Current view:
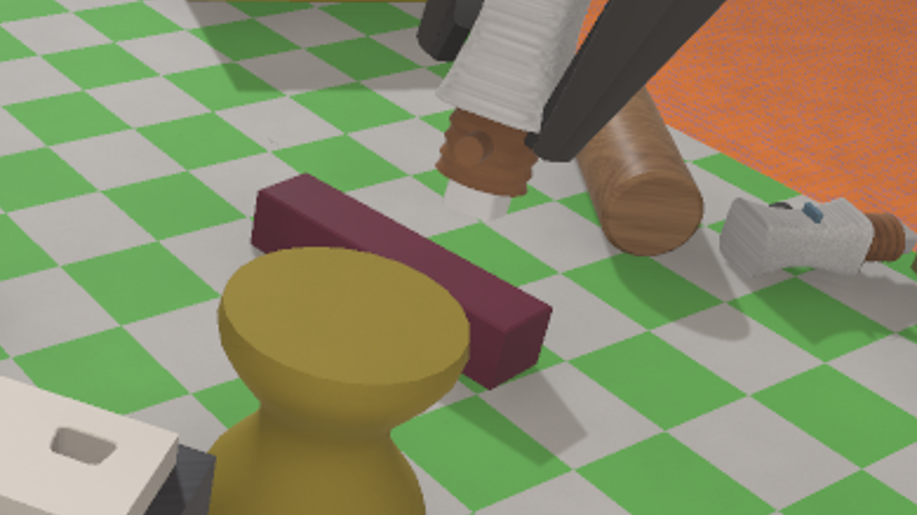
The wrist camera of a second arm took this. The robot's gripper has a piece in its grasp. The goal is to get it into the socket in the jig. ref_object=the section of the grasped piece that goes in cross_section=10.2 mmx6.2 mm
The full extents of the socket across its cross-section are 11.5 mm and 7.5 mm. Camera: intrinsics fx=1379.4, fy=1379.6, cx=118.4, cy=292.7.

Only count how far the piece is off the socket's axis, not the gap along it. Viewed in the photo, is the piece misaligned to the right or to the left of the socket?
Right
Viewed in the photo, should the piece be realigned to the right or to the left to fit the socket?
Left
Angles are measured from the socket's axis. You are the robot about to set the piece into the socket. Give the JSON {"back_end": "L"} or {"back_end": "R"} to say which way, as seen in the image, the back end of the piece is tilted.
{"back_end": "R"}
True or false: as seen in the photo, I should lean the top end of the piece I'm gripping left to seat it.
True
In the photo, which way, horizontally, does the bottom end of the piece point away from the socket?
Left
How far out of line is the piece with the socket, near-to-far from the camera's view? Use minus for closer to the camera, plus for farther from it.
+13.4 mm
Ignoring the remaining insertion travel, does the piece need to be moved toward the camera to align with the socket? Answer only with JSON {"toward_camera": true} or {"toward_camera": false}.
{"toward_camera": true}
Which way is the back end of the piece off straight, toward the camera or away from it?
Away from the camera, by 7°.
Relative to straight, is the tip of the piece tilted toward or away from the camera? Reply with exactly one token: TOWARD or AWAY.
TOWARD
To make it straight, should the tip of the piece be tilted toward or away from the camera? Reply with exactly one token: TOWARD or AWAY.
AWAY
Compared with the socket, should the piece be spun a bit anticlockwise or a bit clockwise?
anticlockwise
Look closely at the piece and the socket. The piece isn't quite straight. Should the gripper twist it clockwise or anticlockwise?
anticlockwise
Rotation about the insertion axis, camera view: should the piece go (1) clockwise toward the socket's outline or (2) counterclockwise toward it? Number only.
2
